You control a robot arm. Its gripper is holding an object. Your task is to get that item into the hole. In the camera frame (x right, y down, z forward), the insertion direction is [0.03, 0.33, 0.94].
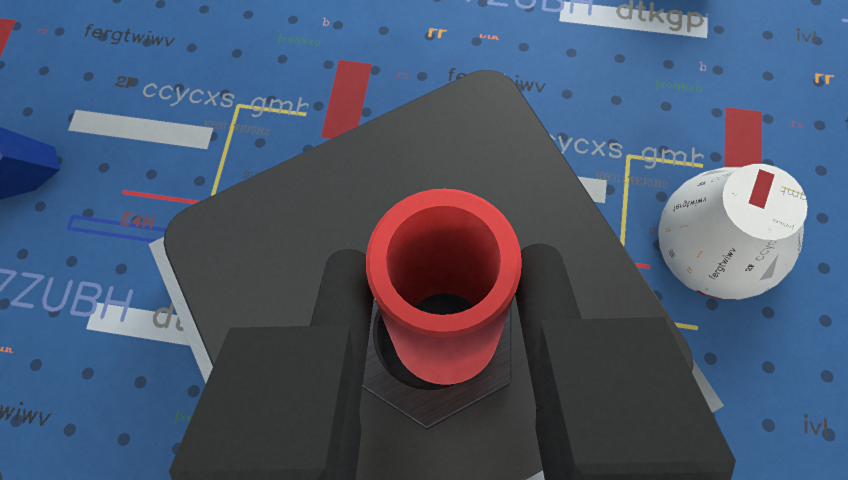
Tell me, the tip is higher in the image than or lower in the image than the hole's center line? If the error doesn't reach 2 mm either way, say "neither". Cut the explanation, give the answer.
neither
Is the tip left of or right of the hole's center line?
right
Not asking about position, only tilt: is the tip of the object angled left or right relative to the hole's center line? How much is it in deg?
0 degrees
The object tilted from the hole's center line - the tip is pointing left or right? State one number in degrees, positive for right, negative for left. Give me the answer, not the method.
0
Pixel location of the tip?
x=445, y=330
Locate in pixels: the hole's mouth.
x=430, y=331
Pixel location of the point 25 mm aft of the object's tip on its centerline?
x=444, y=311
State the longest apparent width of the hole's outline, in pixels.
108
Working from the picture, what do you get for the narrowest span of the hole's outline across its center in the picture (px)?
105
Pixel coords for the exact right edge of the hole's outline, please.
x=484, y=331
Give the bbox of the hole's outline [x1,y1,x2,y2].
[376, 280, 483, 385]
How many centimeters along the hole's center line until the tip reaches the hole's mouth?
Hard to tell when looking along the axis: probably 0.00 to 2.00 cm. A side view would help.
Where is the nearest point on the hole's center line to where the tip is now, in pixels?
x=430, y=330
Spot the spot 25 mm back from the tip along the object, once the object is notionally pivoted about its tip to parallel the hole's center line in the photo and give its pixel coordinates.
x=445, y=311
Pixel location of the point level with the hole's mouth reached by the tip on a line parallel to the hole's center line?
x=445, y=331
